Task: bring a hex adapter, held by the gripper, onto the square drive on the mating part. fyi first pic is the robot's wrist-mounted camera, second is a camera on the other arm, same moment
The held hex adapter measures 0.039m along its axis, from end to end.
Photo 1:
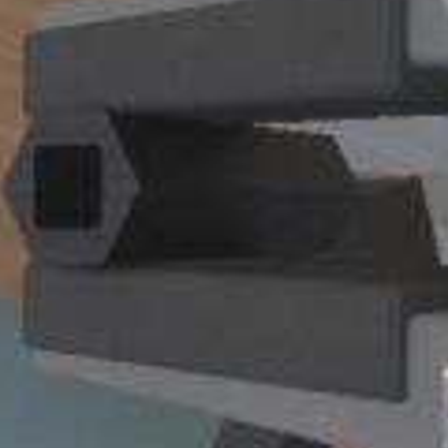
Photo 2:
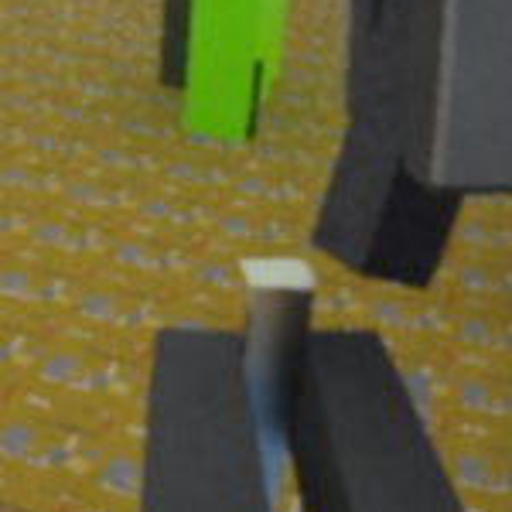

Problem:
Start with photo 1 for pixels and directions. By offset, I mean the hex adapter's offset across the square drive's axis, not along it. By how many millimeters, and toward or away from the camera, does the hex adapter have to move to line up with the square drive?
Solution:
9.5 mm away from the camera.
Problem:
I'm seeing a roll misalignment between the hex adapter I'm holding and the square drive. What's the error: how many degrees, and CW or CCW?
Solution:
2.7° CW
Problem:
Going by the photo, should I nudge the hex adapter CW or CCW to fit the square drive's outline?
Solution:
Nudge it 2.7° CCW.
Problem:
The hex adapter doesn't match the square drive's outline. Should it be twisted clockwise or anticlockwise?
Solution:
anticlockwise
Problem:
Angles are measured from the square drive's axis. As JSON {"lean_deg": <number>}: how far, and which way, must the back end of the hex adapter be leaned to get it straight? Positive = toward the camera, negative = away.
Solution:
{"lean_deg": -11.2}
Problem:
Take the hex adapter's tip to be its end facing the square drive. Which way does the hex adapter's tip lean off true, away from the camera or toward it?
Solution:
Away
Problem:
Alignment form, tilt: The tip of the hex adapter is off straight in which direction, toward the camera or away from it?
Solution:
The tip is off straight by 11.2° away from the camera.
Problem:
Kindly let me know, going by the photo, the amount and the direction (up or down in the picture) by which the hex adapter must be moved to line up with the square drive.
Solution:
Down, 0.7 mm
